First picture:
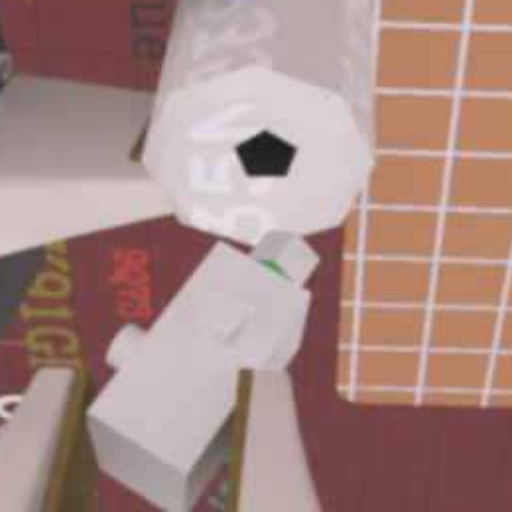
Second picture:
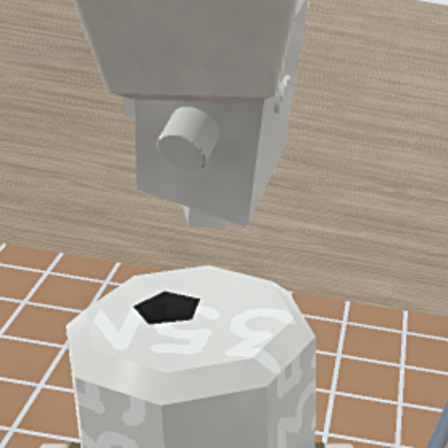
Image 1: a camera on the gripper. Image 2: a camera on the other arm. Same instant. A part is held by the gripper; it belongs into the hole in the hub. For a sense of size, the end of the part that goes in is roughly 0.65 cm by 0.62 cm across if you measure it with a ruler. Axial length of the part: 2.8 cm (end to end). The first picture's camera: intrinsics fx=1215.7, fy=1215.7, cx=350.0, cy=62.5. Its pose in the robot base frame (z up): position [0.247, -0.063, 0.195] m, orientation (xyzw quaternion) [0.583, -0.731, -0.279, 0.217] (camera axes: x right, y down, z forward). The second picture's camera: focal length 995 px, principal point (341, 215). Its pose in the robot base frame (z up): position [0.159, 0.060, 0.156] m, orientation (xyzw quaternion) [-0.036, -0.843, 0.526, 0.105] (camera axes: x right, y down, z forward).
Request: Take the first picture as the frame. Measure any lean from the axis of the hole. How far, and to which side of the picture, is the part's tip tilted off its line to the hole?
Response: 28° to the right
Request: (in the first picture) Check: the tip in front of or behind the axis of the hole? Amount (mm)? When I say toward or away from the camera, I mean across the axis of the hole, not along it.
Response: 4.0 mm behind
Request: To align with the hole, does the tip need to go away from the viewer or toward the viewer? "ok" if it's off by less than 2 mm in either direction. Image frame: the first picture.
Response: toward
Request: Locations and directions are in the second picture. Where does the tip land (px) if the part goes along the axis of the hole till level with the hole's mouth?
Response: (213, 293)
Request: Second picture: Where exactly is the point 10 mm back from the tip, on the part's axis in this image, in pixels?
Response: (214, 146)
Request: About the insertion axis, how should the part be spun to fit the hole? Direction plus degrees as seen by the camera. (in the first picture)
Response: CCW 11°
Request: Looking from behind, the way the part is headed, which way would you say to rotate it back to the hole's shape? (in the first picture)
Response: Counterclockwise.
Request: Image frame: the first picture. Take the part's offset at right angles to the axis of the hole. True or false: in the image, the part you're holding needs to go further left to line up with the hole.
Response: True
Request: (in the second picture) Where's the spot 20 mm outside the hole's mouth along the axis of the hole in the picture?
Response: (155, 129)
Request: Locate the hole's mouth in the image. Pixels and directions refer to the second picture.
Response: (167, 307)
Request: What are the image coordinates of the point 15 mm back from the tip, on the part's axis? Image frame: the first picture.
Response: (215, 357)
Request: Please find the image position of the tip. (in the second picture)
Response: (209, 207)
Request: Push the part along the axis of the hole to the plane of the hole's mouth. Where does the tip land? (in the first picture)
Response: (297, 186)
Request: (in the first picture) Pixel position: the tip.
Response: (293, 248)
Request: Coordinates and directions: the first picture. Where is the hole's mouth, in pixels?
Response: (266, 155)
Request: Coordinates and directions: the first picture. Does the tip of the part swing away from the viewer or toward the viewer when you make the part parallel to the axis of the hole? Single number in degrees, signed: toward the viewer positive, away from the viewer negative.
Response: -14
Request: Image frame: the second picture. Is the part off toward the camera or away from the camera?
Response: away from the camera
